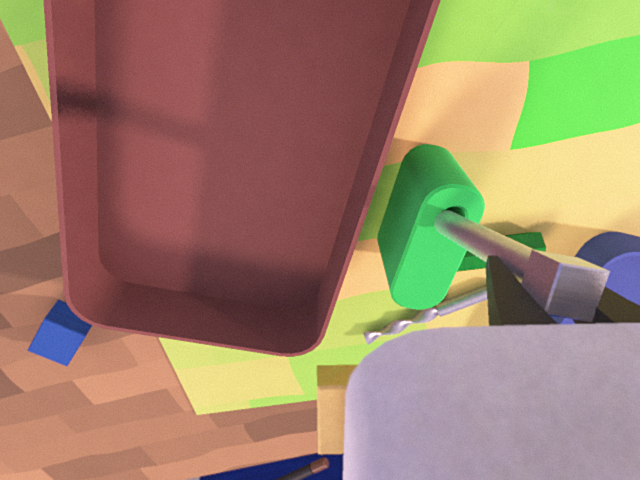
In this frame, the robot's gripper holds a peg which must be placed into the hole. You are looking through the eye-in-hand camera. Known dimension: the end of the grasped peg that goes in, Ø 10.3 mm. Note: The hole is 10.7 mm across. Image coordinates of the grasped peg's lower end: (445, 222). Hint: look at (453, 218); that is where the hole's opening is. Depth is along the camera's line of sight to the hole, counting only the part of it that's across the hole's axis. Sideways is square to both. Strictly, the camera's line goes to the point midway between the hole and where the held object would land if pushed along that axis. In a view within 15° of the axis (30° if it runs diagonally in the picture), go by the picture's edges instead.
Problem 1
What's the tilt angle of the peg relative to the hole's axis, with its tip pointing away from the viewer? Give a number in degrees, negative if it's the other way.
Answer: 13
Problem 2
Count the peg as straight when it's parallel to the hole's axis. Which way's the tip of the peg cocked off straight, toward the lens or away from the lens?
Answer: Away
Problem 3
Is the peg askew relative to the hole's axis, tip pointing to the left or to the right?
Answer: Left
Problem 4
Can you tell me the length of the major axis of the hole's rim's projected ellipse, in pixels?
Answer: 26
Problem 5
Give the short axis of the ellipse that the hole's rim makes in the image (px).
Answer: 21
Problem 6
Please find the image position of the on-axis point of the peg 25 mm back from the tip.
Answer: (470, 235)
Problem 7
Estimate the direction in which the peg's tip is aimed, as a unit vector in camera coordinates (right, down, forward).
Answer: [-0.10, -0.24, 0.97]
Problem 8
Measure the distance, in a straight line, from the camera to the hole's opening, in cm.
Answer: 19.8 cm
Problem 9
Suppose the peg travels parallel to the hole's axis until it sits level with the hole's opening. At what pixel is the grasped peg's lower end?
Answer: (444, 220)
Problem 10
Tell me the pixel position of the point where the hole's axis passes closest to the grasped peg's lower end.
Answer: (454, 220)
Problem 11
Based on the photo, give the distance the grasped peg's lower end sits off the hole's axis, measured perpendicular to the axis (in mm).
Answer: 3.7
